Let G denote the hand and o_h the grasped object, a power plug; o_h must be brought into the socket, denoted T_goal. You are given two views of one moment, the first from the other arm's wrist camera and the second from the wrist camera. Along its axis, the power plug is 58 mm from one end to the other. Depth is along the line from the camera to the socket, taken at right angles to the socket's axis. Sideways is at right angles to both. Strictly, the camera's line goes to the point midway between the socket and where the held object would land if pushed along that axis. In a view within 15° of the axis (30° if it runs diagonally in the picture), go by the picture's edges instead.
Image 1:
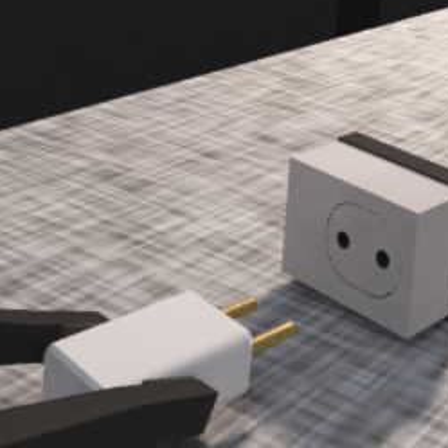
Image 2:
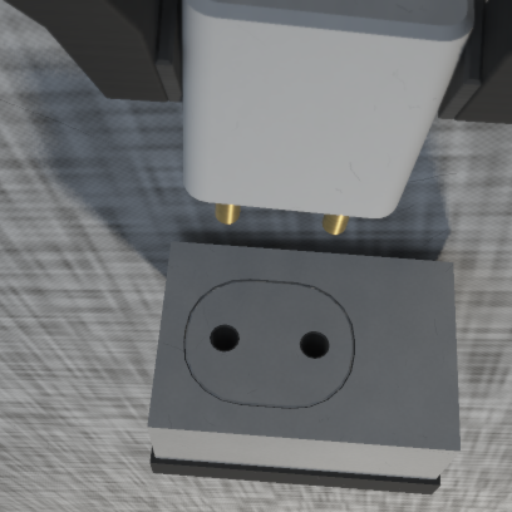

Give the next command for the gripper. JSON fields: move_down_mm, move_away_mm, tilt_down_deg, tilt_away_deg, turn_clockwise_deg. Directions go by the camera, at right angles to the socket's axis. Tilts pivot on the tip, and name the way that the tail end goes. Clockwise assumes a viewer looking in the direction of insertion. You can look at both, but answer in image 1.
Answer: {"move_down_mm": -6.7, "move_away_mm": -4.7, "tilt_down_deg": 2, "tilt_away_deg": -2, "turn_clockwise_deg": 0}
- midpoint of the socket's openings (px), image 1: (362, 249)
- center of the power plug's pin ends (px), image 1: (272, 315)
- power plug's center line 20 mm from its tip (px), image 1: (211, 342)
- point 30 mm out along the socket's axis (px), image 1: (289, 282)
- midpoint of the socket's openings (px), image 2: (269, 341)
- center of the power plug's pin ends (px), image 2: (280, 220)
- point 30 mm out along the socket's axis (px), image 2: (277, 275)
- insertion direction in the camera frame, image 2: [-0.02, 0.44, 0.90]
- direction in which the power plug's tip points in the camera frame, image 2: [-0.07, 0.43, 0.90]
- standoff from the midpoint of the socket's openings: 35.6 mm
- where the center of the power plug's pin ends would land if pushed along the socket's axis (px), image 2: (270, 306)
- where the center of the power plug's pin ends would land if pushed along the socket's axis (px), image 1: (360, 272)
